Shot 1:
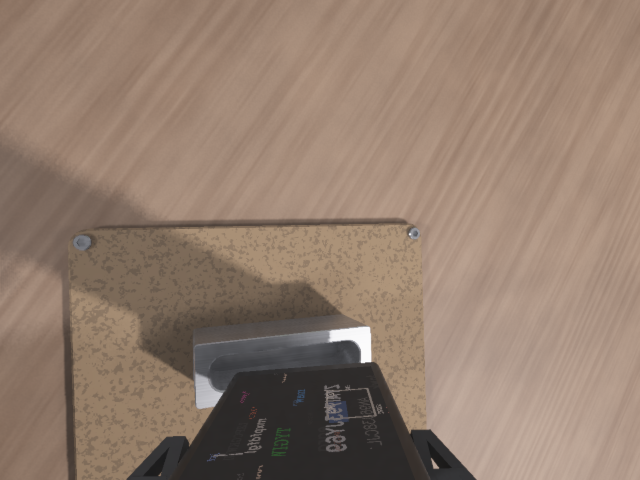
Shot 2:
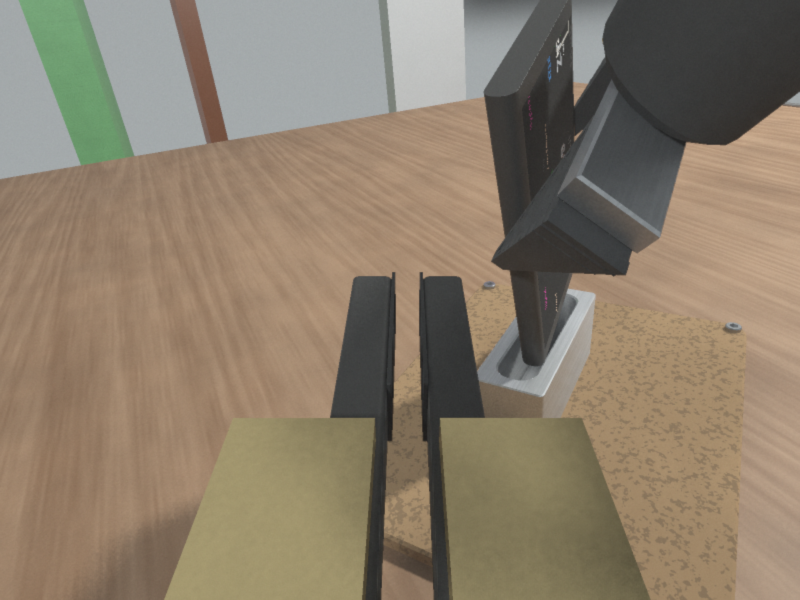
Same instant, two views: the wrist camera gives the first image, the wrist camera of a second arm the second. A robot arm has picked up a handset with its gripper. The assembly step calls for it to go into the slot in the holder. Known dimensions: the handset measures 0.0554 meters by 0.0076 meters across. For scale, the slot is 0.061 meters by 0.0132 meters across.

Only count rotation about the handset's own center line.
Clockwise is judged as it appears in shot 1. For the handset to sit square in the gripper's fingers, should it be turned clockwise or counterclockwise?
Clockwise
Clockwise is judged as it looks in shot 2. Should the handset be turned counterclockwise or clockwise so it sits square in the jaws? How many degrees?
3° clockwise
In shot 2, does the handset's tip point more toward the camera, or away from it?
Away
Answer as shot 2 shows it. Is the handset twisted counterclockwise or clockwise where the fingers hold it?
Counterclockwise
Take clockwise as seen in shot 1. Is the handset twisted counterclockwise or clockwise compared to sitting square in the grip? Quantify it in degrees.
3° counterclockwise
